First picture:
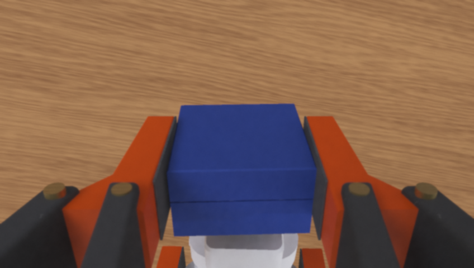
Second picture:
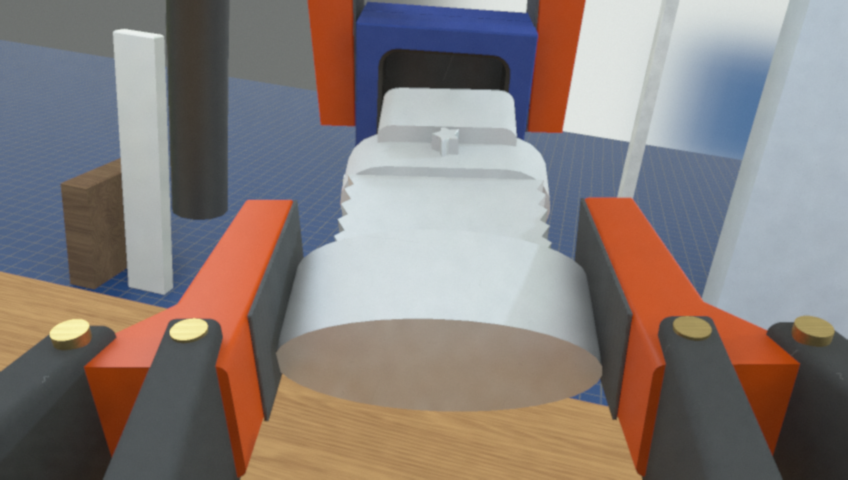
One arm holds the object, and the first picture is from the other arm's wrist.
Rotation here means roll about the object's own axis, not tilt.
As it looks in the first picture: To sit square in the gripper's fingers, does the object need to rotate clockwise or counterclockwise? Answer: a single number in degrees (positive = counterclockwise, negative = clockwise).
-1

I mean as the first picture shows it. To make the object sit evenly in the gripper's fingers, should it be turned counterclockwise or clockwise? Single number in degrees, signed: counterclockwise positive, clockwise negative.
-1

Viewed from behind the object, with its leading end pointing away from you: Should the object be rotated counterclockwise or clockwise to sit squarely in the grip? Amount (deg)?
counterclockwise, 1°
